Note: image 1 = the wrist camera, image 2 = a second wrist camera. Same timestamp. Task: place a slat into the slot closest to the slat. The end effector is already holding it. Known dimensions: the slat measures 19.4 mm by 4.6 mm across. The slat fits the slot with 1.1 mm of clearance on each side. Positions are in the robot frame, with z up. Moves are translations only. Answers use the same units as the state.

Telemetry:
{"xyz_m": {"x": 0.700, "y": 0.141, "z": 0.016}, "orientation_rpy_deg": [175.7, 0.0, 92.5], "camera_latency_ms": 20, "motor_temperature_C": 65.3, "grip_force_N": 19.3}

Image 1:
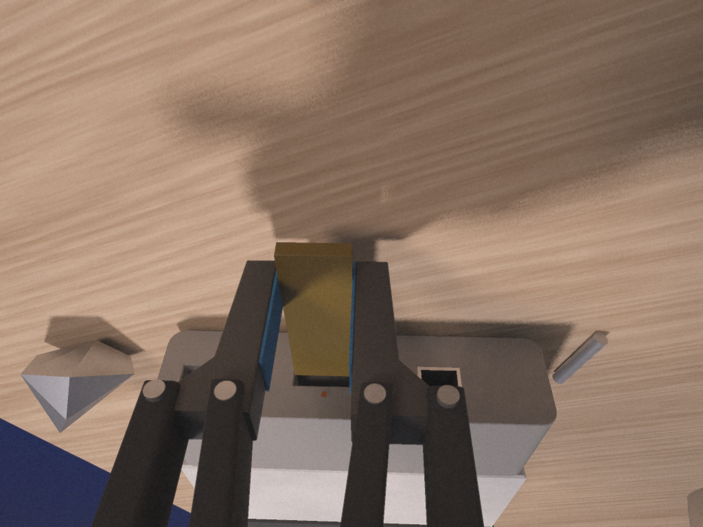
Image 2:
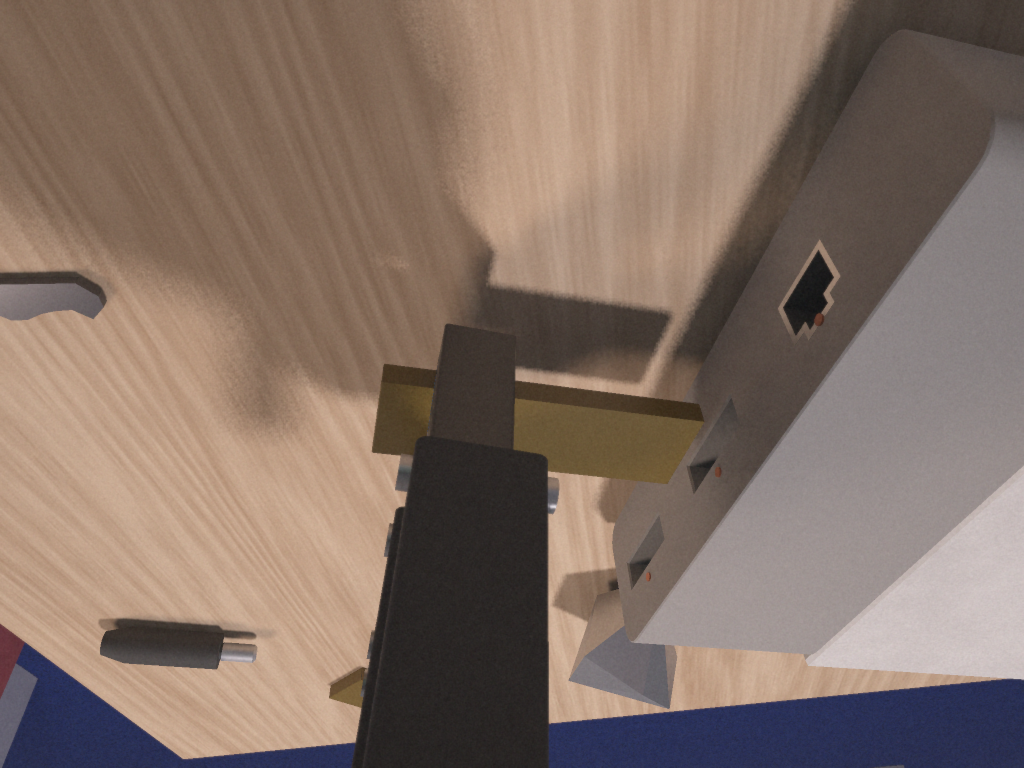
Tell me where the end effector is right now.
{"x": 0.700, "y": 0.141, "z": 0.016}
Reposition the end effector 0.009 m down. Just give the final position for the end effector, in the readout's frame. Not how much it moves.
{"x": 0.700, "y": 0.141, "z": 0.007}
